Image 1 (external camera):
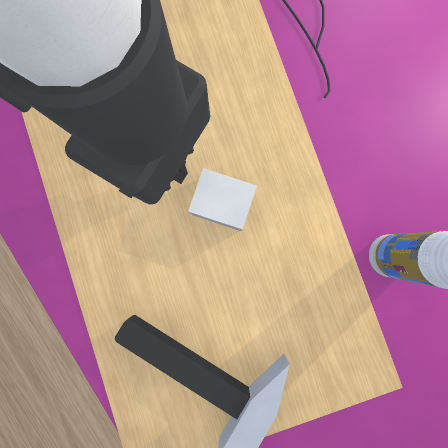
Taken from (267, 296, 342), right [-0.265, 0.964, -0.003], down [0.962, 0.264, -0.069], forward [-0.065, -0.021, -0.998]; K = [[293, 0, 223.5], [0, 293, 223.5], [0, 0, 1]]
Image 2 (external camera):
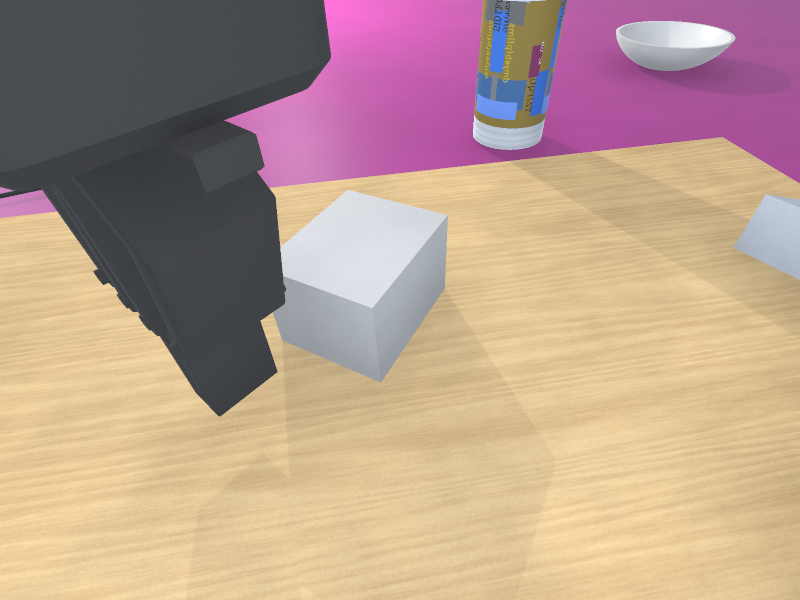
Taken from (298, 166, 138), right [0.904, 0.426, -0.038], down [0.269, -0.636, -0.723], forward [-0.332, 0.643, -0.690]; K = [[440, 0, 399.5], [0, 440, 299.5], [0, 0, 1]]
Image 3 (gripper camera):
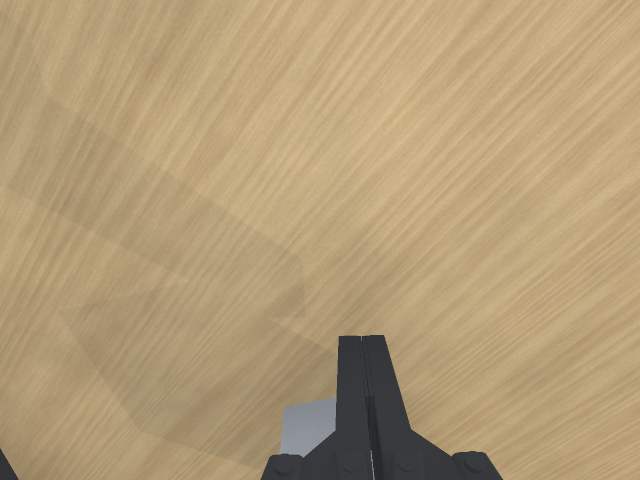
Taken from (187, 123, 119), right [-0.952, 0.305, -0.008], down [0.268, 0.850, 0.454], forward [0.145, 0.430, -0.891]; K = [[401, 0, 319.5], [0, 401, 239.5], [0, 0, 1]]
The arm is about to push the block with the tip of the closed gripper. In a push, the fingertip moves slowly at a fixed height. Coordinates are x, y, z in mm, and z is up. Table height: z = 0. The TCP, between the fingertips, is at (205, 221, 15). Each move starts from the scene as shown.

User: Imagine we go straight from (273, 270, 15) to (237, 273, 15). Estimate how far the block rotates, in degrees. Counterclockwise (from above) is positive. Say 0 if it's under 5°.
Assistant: -13

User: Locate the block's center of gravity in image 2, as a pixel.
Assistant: (363, 279)

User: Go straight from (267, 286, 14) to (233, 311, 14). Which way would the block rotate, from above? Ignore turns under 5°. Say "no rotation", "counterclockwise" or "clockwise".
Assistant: counterclockwise

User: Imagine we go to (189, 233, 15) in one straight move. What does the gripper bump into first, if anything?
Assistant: Nothing

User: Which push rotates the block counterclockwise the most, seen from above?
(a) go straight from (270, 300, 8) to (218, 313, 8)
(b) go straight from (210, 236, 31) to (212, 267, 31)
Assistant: (a)

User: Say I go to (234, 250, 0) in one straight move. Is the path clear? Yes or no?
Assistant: No

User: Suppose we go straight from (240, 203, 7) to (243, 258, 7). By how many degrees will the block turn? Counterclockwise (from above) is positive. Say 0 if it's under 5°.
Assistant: 15
